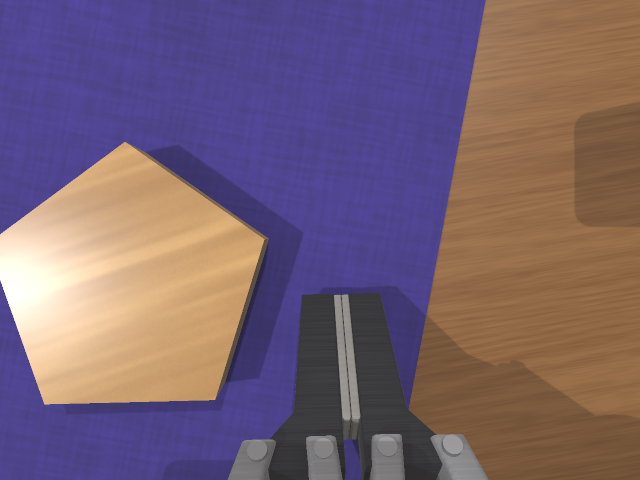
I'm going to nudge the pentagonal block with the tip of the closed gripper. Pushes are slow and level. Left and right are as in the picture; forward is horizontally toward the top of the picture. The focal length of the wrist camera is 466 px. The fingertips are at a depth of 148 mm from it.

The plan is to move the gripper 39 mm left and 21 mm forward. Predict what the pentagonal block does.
It slides, and turns counterclockwise by about 20° (seen from above).
